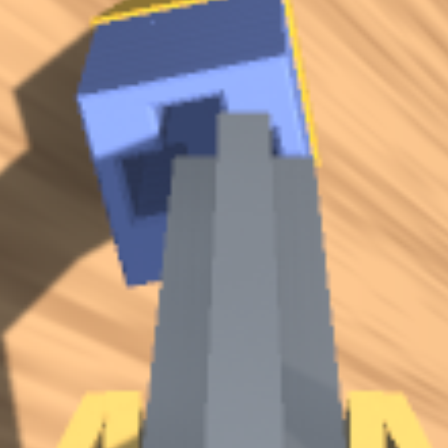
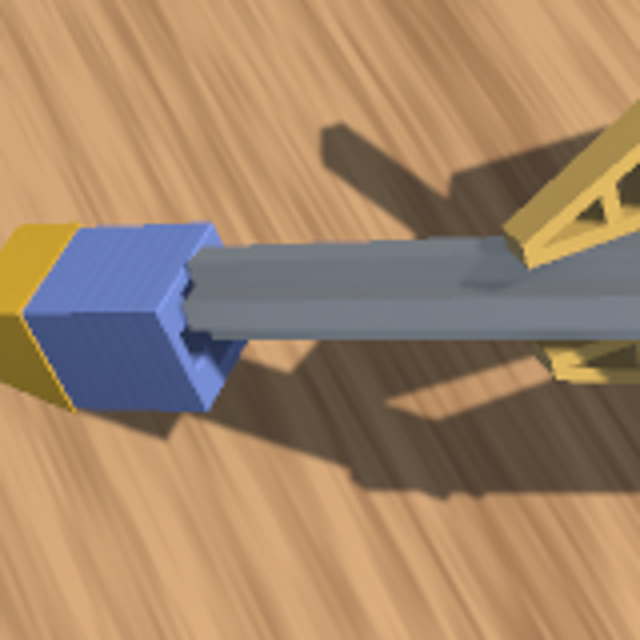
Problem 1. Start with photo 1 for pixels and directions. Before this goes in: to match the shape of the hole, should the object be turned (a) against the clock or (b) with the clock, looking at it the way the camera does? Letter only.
a
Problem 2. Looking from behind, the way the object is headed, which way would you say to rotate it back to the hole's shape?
Counterclockwise.
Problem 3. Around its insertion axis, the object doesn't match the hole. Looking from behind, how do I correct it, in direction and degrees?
Counter-clockwise by 12°
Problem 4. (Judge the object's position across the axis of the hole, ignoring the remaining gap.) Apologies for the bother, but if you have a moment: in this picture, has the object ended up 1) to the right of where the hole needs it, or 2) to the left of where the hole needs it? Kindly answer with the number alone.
1
